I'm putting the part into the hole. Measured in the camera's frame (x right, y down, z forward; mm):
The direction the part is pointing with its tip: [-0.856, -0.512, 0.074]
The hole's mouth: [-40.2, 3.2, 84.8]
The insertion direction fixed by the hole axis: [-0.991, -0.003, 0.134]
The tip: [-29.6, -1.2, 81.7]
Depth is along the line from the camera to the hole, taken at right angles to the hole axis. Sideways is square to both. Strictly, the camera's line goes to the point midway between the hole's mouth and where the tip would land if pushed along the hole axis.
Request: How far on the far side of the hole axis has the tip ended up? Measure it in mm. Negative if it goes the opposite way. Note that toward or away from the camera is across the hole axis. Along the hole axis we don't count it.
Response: -2

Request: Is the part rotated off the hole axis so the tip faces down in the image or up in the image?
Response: up

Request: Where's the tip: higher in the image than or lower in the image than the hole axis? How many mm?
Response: higher, 4 mm

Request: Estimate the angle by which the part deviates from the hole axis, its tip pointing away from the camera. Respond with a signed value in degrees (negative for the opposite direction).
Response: -3
